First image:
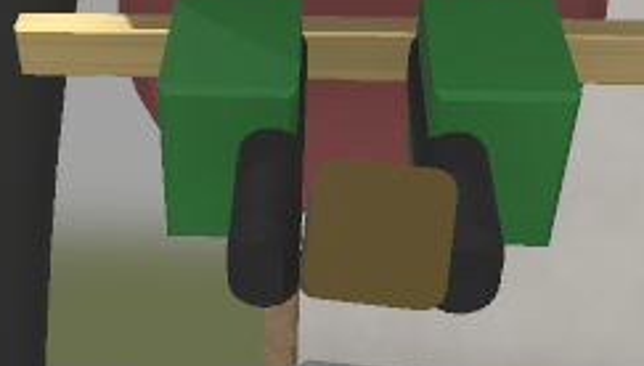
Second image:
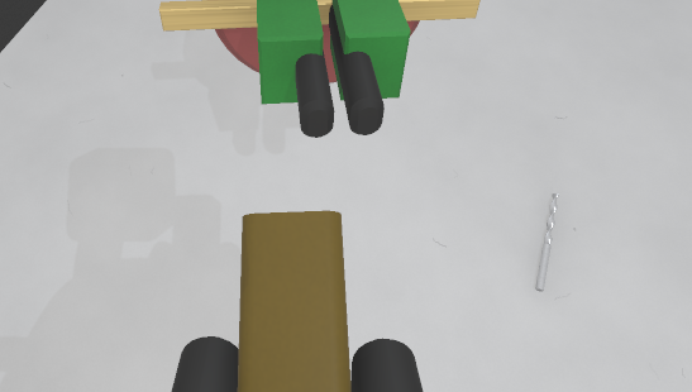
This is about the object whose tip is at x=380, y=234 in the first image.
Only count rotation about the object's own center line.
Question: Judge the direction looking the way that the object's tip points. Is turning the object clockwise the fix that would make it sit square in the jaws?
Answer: yes
